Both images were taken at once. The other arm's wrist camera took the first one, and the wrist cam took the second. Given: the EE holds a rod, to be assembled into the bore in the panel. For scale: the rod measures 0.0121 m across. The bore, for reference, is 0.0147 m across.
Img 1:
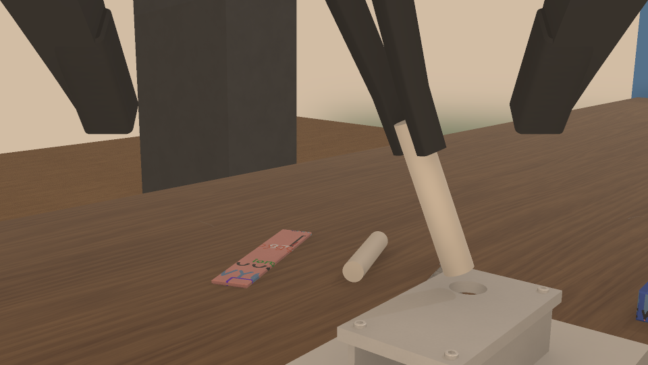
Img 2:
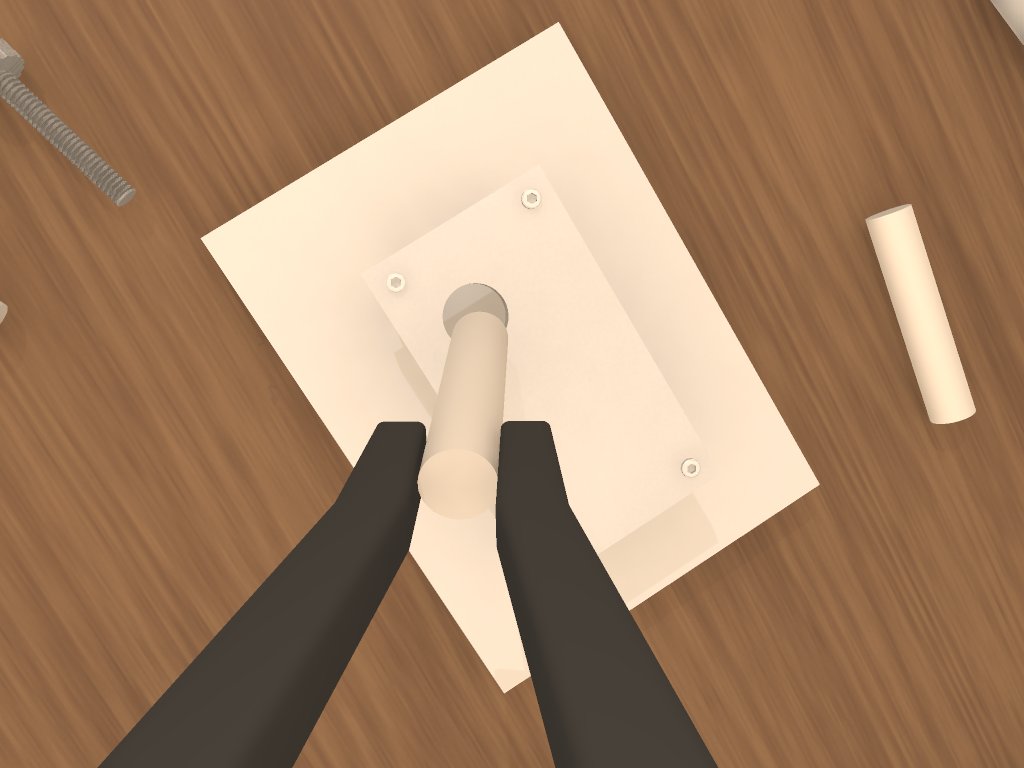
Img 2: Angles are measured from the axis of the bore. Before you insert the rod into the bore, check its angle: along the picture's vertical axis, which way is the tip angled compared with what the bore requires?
Up
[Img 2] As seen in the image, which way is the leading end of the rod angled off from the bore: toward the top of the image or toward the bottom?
top
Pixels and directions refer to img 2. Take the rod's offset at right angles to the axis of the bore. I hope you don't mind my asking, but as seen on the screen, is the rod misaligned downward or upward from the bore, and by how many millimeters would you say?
Downward, 4.5 mm
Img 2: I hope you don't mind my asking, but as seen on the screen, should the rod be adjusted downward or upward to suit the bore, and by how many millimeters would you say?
Upward, 4.5 mm
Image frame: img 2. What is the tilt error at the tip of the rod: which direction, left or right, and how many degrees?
Right, 9°
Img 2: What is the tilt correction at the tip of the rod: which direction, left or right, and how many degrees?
Left, 9°
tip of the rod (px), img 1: [459, 269]
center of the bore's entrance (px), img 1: [467, 287]
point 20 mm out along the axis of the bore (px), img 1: [470, 238]
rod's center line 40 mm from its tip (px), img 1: [426, 173]
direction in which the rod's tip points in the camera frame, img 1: [0.33, 0.93, 0.17]
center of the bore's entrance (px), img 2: [475, 316]
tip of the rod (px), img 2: [480, 338]
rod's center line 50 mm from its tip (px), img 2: [463, 448]
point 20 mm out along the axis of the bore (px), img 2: [485, 318]
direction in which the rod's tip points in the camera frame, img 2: [0.02, -0.40, 0.92]
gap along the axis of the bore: 7.8 mm
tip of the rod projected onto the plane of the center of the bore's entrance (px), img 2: [476, 336]
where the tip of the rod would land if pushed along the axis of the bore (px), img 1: [458, 289]
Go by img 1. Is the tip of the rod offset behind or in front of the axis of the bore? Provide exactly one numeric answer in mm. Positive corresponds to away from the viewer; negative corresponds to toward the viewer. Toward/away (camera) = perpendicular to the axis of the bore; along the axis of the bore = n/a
-2.5
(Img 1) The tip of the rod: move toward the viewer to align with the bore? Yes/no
no
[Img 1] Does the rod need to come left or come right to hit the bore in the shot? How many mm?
Right, 3.8 mm
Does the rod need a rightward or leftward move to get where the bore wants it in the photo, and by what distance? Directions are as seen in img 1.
Rightward, 3.8 mm
